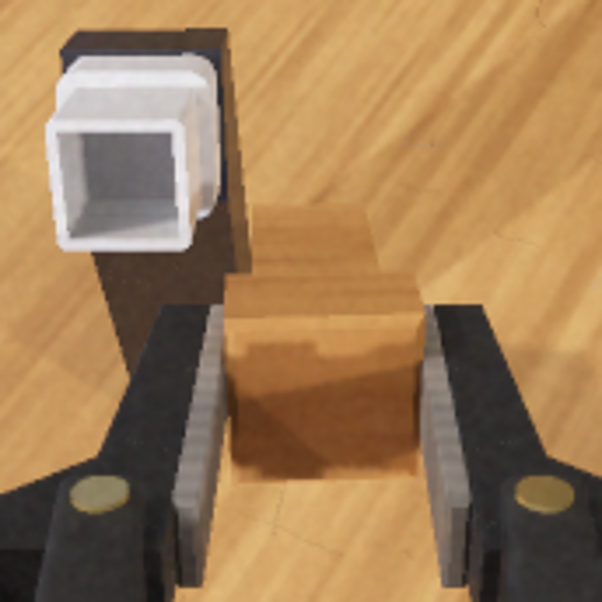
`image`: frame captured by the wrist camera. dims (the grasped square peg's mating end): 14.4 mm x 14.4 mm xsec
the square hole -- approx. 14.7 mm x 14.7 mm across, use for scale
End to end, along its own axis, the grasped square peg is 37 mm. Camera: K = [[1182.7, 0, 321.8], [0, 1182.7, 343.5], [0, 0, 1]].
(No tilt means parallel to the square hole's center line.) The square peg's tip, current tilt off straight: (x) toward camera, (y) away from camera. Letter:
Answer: x
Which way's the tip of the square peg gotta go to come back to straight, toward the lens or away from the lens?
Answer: Away
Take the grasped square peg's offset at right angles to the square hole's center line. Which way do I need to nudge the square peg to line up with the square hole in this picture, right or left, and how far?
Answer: Left, 26 mm
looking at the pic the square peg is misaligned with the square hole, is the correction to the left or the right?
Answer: to the left
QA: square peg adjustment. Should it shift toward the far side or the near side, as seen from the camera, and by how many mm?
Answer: Near side, 2 mm
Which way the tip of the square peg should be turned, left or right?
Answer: It should be turned to the right.
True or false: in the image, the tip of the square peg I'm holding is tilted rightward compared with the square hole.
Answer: False
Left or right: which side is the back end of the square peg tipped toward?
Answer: Right
